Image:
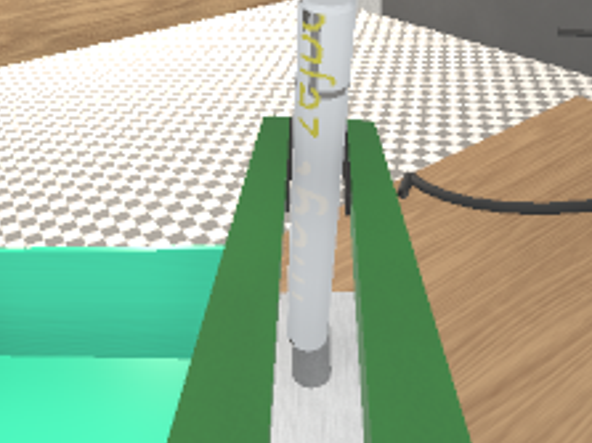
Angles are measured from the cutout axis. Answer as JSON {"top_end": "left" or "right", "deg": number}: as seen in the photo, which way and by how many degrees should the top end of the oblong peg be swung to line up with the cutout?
{"top_end": "left", "deg": 5.4}
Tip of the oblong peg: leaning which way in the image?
Left
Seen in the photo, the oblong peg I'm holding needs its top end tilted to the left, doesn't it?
Yes
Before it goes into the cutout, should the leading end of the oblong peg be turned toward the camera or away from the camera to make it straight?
toward
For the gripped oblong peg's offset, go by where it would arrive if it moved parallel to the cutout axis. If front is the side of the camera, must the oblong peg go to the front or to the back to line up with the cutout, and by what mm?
To the back, 2.5 mm.
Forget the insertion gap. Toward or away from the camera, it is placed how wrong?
Too much toward the camera
